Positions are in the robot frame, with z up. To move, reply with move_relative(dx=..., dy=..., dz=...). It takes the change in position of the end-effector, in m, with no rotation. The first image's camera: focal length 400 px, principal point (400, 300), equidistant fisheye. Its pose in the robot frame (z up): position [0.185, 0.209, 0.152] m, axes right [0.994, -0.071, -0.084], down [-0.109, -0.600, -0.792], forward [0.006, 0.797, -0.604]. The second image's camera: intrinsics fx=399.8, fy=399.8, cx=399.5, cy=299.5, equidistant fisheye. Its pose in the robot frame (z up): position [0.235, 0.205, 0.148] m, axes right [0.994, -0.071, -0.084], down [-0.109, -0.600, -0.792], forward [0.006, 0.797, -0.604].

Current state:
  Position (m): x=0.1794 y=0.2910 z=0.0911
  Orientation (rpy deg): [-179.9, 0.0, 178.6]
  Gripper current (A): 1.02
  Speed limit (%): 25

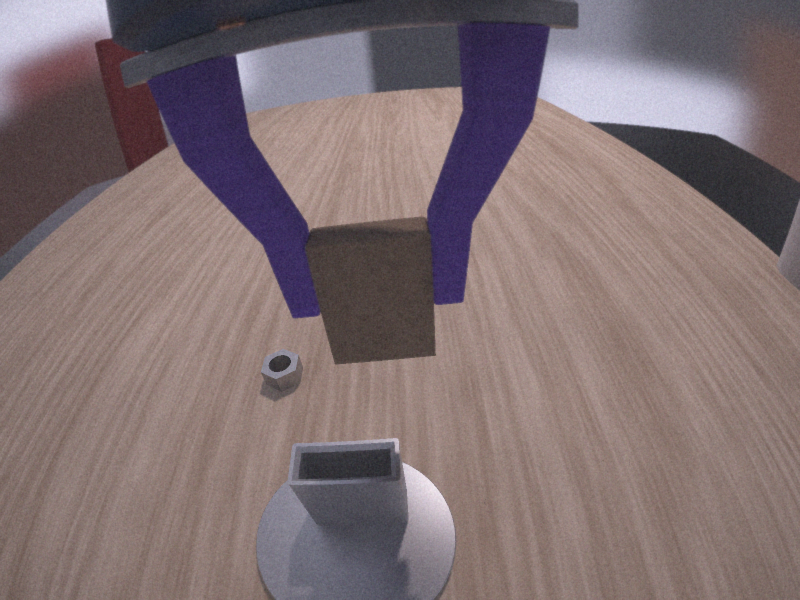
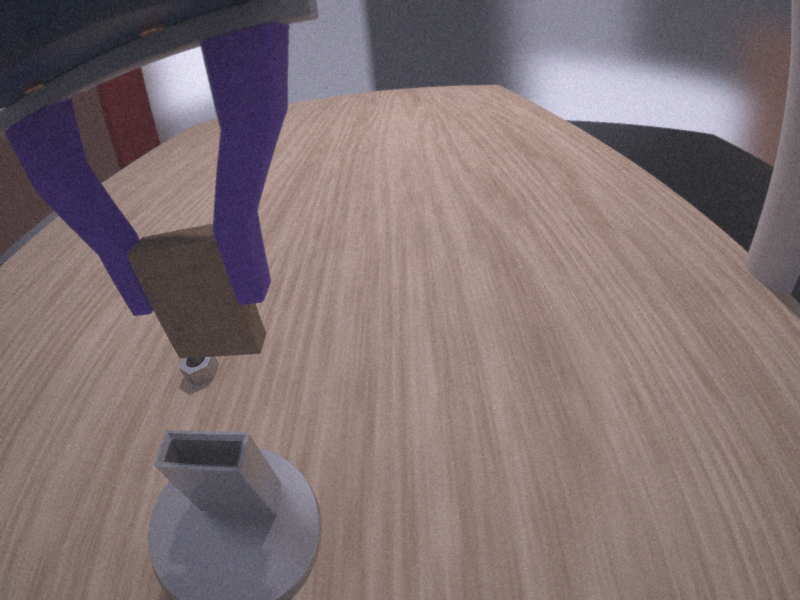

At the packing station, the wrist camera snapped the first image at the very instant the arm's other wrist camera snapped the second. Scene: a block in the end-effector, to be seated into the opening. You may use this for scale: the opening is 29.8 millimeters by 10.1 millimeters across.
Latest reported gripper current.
1.02 A
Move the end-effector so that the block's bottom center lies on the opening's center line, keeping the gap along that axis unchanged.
move_relative(dx=-0.0174, dy=-0.0183, dz=0.0000)
